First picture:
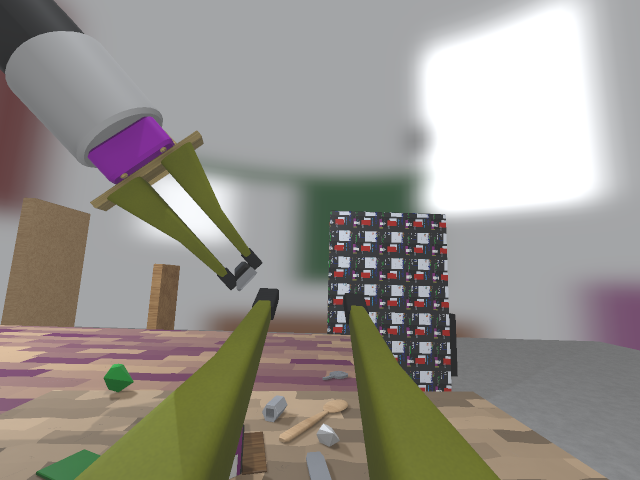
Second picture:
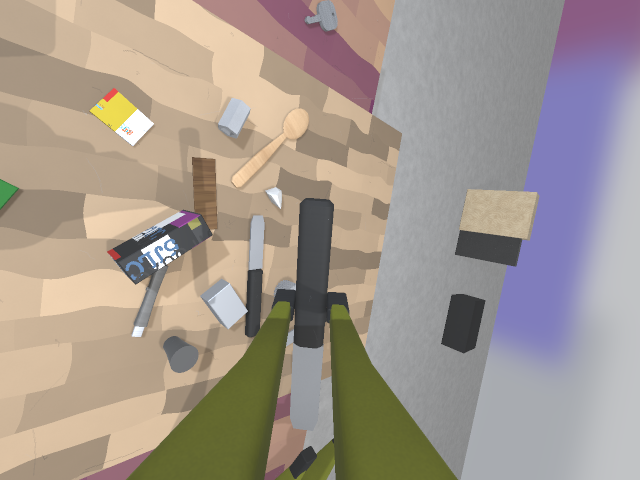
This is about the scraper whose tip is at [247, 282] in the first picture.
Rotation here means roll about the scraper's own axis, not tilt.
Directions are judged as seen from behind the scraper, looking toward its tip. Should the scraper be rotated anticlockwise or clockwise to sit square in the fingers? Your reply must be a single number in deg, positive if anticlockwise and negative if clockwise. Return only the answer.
5.4
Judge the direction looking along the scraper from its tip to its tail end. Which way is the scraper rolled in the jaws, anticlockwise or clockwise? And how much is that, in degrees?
Anticlockwise, 5.4°
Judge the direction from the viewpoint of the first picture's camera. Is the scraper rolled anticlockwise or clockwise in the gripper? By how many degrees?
Anticlockwise, 5.4°
